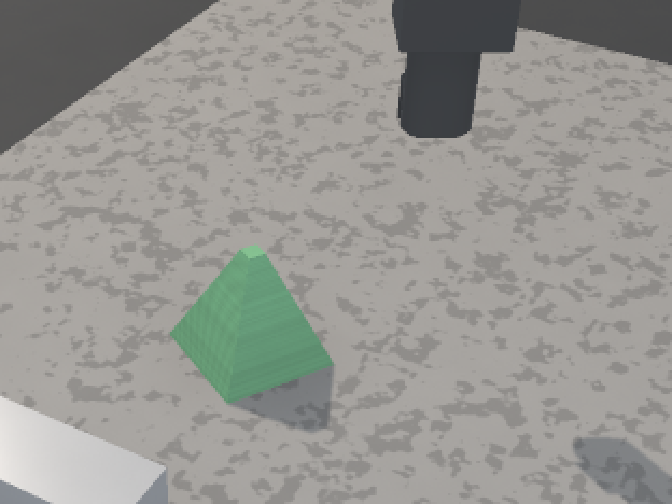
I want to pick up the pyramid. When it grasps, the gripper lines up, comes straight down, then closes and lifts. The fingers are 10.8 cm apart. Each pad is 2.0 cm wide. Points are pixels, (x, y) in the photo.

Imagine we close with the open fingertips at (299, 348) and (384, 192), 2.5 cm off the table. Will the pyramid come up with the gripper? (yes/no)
no
